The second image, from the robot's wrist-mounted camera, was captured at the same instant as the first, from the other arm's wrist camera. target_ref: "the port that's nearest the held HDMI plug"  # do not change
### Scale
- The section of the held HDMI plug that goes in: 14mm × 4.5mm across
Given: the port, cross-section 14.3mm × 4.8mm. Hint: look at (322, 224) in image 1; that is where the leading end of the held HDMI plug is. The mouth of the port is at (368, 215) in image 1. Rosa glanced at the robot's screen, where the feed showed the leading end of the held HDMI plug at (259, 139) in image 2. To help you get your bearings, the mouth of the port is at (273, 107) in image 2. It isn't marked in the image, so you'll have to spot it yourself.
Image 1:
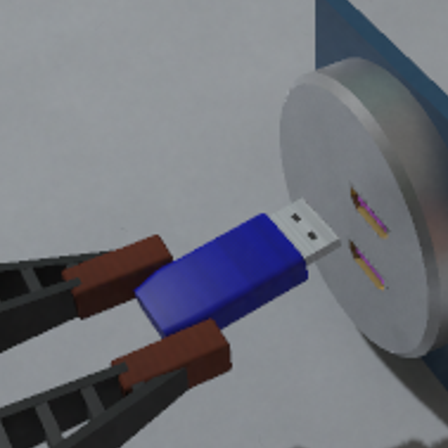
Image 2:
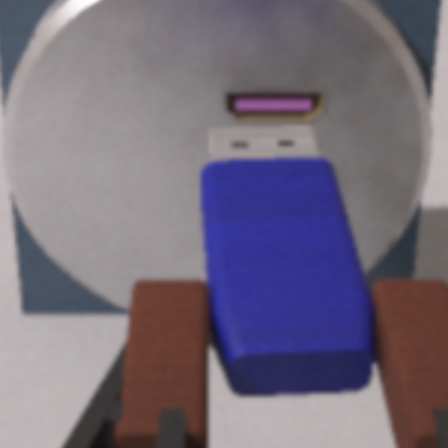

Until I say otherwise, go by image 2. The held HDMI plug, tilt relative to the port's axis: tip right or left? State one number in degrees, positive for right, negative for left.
-2

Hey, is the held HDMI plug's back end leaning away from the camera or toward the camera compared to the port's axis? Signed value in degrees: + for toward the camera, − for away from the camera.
-7

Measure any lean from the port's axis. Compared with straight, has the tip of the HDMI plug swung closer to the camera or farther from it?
closer

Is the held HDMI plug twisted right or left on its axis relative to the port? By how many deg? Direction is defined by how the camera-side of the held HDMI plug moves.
0°

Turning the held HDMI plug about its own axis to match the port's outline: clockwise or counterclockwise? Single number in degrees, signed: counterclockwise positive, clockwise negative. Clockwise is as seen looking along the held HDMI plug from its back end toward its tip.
0
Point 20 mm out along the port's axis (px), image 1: (284, 250)
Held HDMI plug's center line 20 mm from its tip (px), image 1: (240, 270)
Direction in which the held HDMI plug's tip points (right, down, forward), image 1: [0.84, -0.47, 0.26]
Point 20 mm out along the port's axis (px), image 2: (284, 177)
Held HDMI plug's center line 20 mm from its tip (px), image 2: (276, 236)
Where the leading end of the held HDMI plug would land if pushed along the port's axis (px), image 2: (255, 108)
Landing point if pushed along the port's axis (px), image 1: (362, 207)

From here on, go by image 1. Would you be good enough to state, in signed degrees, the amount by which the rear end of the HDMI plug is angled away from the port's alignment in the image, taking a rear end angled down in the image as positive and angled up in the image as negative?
+7°

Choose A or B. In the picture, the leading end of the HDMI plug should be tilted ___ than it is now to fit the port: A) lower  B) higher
A

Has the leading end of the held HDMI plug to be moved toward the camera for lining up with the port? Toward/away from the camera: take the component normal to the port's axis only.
Yes

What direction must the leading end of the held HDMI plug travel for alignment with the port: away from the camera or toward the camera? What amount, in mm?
Toward, 1.9 mm
